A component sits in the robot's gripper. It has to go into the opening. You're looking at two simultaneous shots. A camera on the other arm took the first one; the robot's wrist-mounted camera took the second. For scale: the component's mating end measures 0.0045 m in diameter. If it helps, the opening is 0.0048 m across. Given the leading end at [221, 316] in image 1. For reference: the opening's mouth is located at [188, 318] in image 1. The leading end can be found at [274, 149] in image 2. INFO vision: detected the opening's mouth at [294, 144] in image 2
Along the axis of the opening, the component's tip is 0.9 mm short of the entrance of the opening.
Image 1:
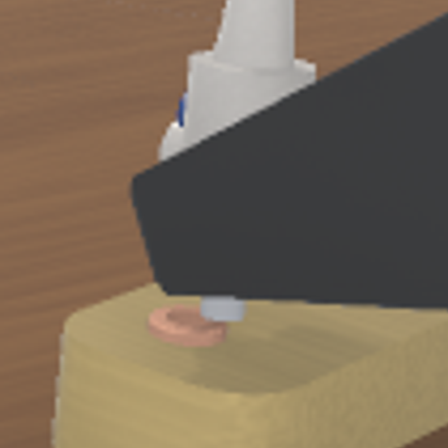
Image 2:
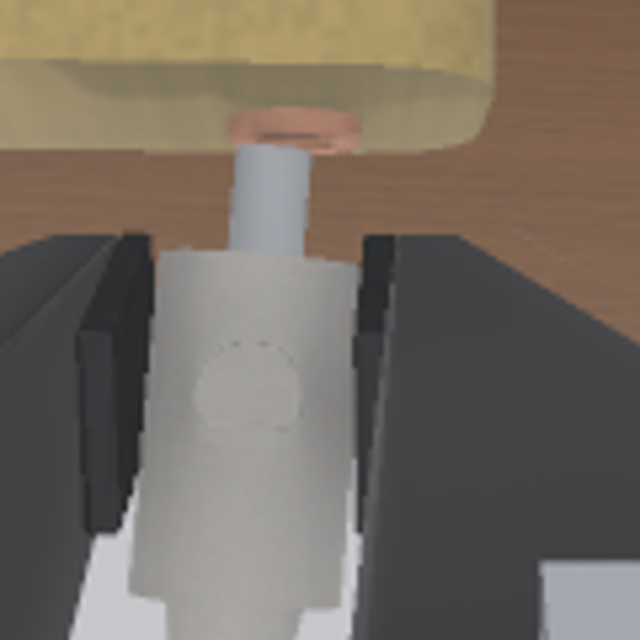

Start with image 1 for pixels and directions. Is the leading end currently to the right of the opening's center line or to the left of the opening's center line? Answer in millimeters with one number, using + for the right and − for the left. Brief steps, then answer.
Leading end at [221, 316], opening at [188, 318]
Gap along the axis ≈ 0.9 mm
Pushed straight in, it lands at [220, 324]
Its miss has a component of 32.8 px to the right
Scale that way ≈ 9.7 px/mm
Offset = 32.8 / 9.7 = 3.4 mm
Answer: 3.4
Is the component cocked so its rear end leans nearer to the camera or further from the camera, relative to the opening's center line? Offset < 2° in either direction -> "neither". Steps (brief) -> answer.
If it were straight, the component would be seen about 70° from end-on
It's seen about 75° from end-on
Its rear end leans 75 - 70 = 5° further from the camera, so its leading end points nearer to the camera
Answer: further
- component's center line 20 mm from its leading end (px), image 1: [245, 126]
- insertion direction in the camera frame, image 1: [-0.06, 0.90, 0.44]
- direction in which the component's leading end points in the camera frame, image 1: [-0.07, 0.93, 0.36]
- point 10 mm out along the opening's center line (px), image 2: [292, 306]
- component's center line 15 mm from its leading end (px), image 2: [252, 400]
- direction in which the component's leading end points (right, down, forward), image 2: [0.08, -0.99, 0.12]
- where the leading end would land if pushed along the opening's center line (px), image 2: [274, 134]
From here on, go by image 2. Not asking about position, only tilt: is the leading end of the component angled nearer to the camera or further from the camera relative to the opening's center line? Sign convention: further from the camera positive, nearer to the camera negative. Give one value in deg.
-3
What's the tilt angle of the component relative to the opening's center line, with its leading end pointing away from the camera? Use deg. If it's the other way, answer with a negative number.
-3
